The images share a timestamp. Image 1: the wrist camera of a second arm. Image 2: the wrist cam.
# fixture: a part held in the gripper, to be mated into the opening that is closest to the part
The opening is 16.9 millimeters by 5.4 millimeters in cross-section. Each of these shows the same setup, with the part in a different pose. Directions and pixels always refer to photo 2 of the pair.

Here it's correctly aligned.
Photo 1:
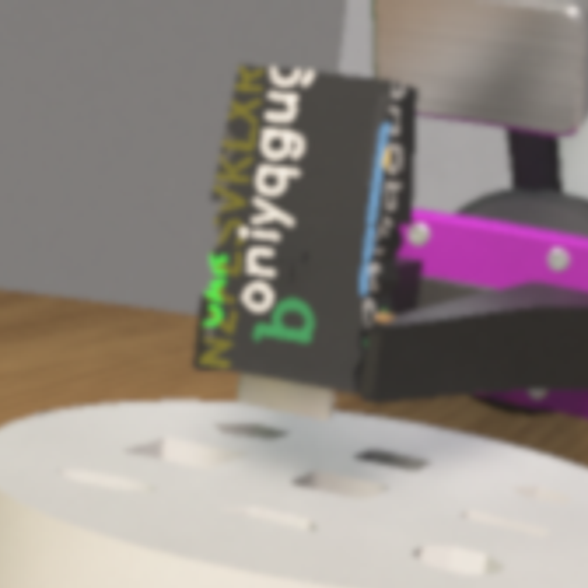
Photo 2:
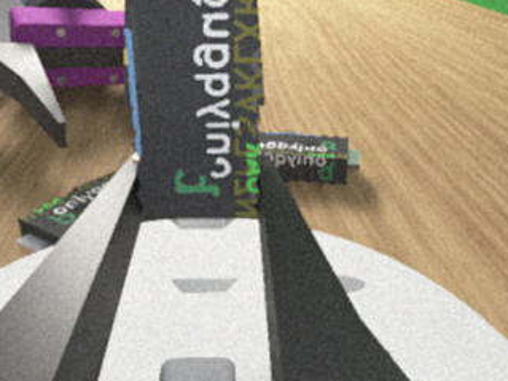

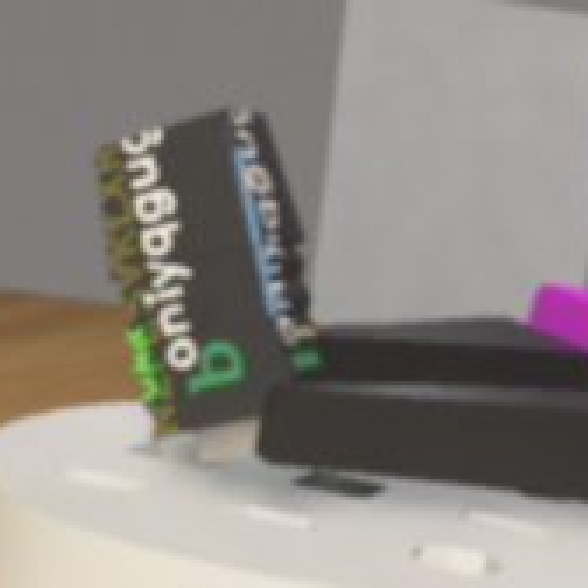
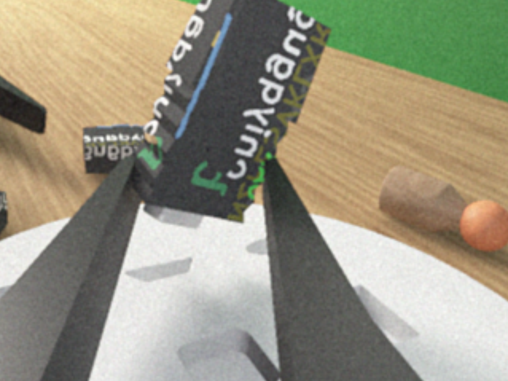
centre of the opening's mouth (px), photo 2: (163, 270)

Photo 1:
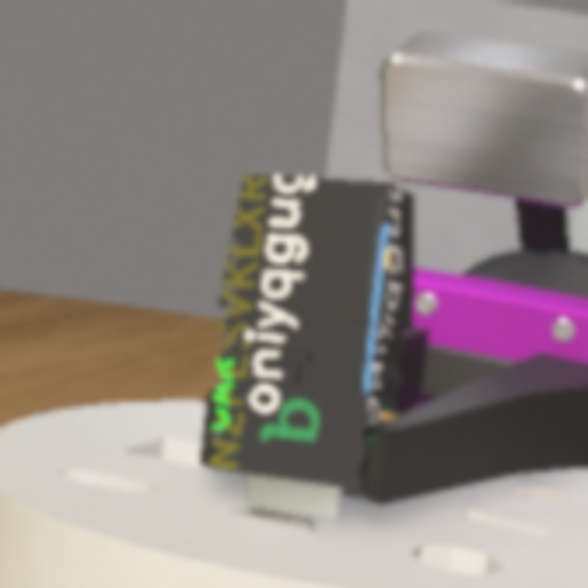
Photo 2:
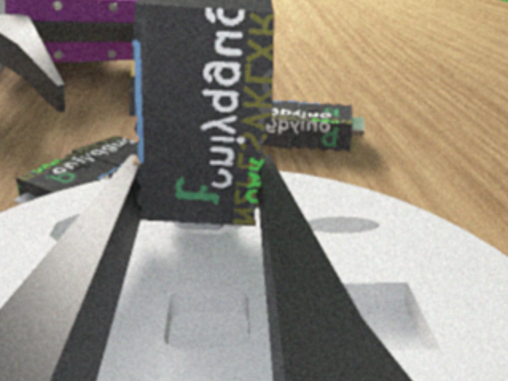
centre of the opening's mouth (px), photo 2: (212, 226)
